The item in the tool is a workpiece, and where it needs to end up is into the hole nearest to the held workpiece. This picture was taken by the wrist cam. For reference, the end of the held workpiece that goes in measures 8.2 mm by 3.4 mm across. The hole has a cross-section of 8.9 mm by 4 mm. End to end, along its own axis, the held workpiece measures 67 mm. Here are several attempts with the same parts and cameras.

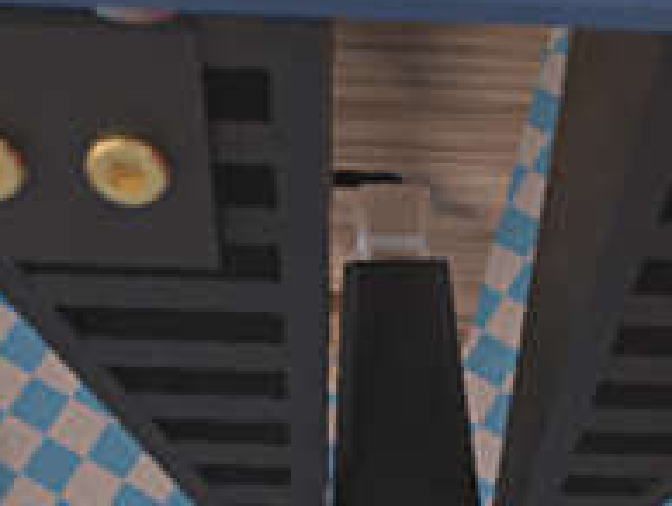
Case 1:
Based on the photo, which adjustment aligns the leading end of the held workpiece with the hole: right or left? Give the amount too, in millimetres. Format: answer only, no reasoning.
3.2 mm left

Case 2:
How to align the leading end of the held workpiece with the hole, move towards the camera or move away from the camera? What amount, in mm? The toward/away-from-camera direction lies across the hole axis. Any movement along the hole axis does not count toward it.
1.2 mm away

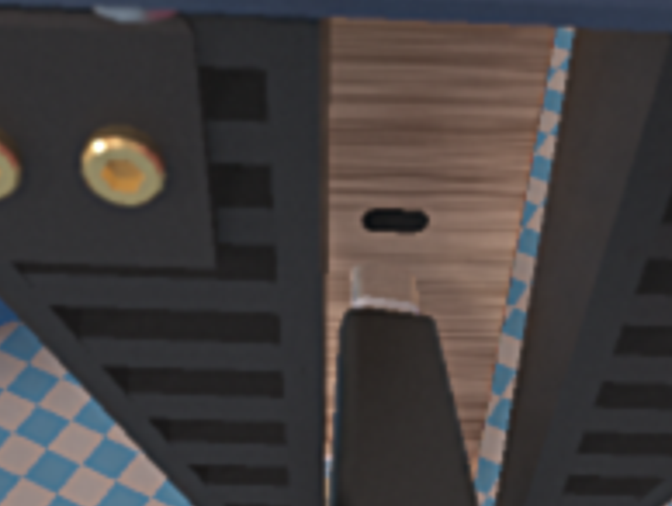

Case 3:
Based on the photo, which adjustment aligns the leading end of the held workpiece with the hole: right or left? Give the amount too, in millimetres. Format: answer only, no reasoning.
1.9 mm right

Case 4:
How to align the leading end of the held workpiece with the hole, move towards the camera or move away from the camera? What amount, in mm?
0.7 mm away

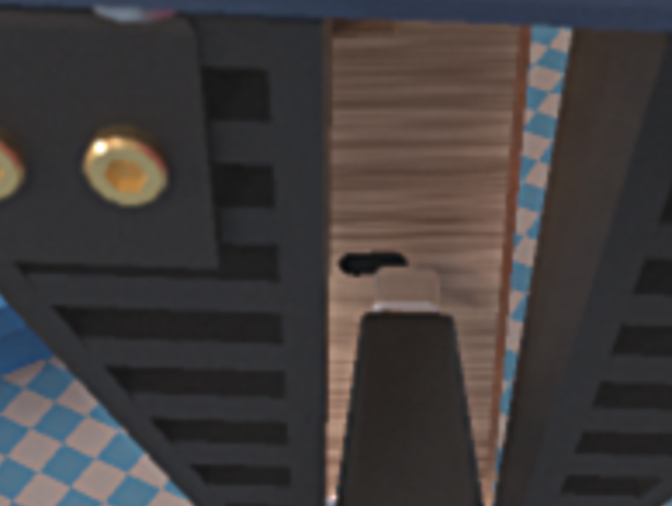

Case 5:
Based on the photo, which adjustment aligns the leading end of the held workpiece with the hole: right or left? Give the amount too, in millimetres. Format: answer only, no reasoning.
4.2 mm left

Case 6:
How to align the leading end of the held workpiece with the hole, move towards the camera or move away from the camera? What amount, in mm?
0.4 mm away

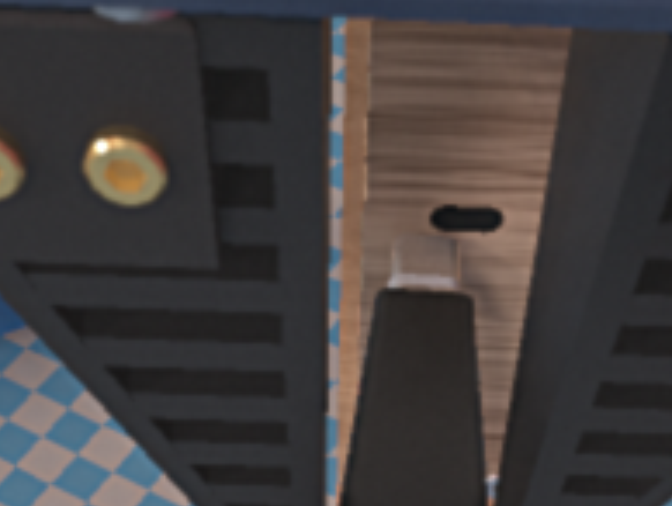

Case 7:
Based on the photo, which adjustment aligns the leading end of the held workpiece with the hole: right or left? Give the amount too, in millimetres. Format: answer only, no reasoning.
4.8 mm right

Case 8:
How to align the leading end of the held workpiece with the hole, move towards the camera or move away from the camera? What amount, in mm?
2.7 mm towards

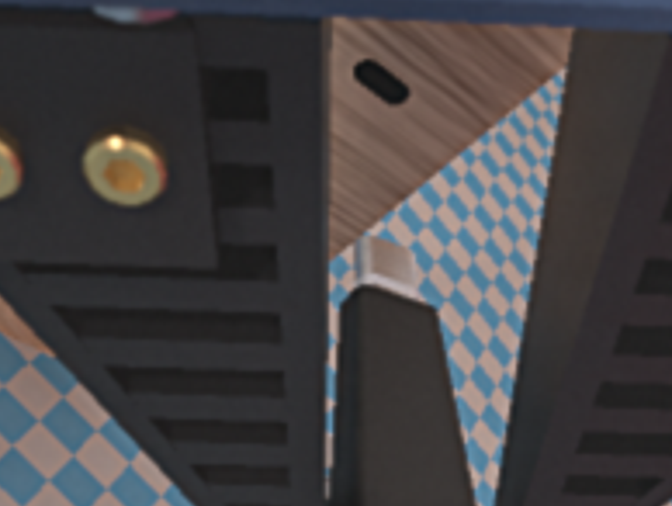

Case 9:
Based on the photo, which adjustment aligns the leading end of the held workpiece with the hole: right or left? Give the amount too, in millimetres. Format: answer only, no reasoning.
0.3 mm right

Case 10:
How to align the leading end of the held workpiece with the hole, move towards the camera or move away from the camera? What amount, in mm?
1.3 mm towards

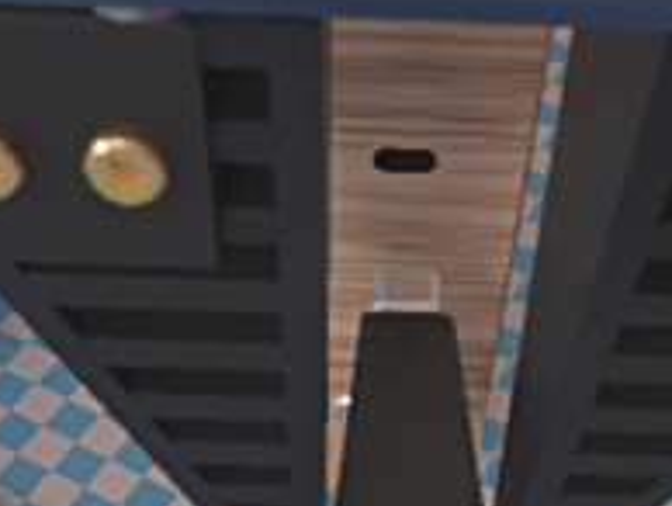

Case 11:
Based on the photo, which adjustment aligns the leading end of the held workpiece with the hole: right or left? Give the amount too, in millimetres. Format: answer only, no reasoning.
0.0 mm

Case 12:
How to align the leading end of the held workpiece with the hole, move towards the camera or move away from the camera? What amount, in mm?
0.0 mm

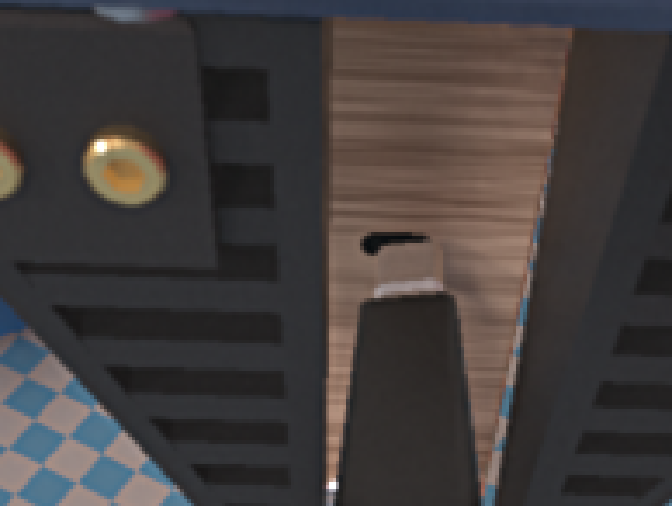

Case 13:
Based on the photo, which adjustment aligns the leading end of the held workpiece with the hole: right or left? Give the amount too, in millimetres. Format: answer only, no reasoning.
1.6 mm left

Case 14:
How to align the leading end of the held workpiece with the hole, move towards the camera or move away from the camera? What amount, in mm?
0.4 mm away

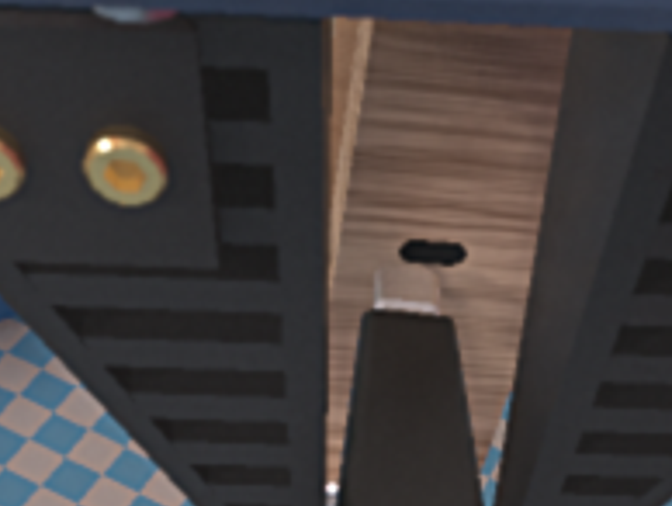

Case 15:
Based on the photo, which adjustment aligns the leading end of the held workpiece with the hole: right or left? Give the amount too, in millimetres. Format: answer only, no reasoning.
3.7 mm right

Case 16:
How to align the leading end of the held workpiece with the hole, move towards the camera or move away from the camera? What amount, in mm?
1.1 mm away
